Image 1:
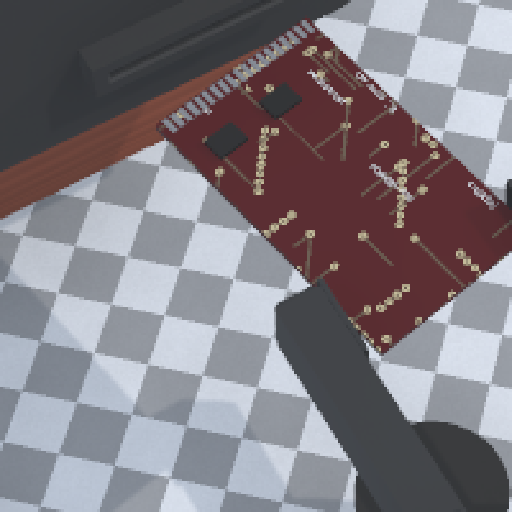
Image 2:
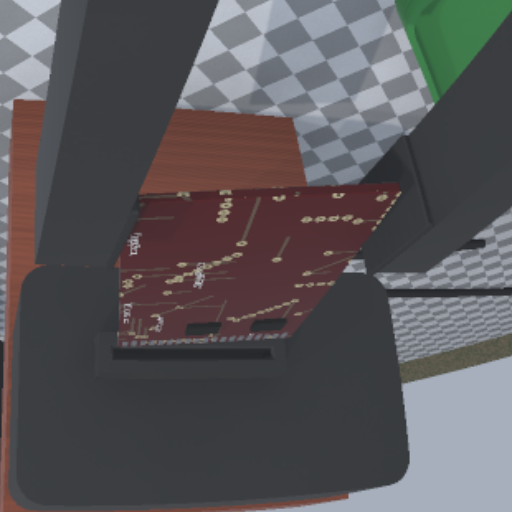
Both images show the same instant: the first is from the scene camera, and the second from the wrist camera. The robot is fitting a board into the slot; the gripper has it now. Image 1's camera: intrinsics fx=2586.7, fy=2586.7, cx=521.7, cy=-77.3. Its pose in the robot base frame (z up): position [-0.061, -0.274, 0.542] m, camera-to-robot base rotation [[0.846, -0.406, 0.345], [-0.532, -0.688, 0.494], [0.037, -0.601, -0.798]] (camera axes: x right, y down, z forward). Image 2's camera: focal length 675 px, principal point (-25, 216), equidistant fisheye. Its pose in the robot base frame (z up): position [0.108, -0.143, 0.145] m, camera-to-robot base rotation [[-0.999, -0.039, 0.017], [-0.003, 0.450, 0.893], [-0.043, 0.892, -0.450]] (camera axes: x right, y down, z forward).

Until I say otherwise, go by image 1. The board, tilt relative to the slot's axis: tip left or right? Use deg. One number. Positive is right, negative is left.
-11
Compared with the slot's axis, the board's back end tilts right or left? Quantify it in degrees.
right, 11°
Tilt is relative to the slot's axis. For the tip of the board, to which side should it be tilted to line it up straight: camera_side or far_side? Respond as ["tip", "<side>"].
["tip", "far_side"]
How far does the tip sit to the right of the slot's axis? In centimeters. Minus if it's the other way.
0.14
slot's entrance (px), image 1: (199, 35)
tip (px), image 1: (231, 71)
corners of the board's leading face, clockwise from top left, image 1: (155, 124), (305, 16), (305, 21), (155, 128)
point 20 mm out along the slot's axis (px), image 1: (246, 106)
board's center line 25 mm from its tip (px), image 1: (311, 149)
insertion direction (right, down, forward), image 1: [-0.53, -0.69, 0.49]
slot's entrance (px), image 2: (196, 352)
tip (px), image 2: (205, 339)
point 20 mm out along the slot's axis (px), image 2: (224, 327)
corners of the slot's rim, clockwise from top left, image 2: (114, 347), (271, 347), (272, 357), (114, 357)
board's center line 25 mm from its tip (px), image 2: (222, 302)
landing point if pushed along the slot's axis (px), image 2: (190, 352)
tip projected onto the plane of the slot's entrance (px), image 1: (205, 32)
